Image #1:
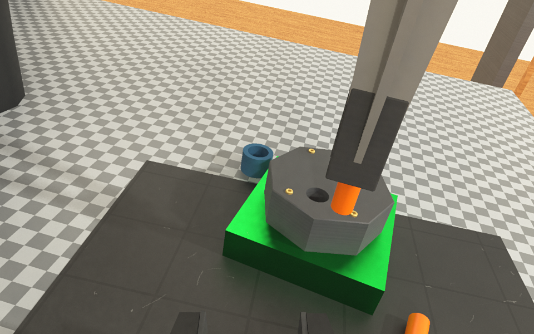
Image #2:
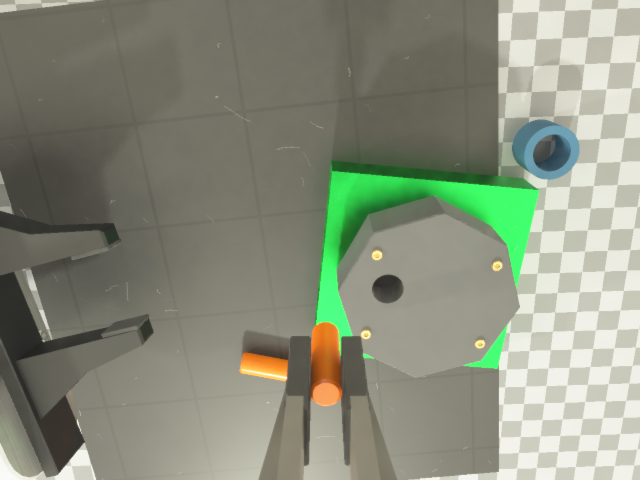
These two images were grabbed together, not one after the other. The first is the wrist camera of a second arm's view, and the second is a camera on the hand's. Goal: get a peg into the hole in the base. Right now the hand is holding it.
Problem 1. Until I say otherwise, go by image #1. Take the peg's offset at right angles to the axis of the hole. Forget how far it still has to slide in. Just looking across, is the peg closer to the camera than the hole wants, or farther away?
closer

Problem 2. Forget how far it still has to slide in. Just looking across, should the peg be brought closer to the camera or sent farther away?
farther away

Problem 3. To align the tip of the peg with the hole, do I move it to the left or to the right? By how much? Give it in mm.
Left, 13.2 mm

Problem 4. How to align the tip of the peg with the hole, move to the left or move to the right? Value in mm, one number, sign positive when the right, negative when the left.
-13.2

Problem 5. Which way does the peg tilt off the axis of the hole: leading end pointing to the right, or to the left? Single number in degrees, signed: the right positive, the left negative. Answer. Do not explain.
0
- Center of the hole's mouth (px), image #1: (317, 194)
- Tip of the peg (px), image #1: (341, 209)
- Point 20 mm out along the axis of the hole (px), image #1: (326, 164)
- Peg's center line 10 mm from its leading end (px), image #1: (346, 192)
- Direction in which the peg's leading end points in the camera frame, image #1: [-0.14, 0.81, 0.56]
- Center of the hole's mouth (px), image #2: (387, 289)
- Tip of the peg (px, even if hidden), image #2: (325, 332)
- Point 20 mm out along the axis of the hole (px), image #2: (393, 312)
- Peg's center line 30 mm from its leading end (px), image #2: (325, 376)
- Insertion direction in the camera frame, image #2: [0.00, -0.35, 0.94]
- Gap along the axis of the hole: 14.2 mm
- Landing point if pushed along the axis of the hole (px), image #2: (325, 315)
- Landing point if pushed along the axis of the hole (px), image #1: (333, 231)

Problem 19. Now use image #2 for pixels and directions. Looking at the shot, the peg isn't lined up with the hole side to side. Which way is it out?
Left

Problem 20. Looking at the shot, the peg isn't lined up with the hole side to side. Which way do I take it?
Right
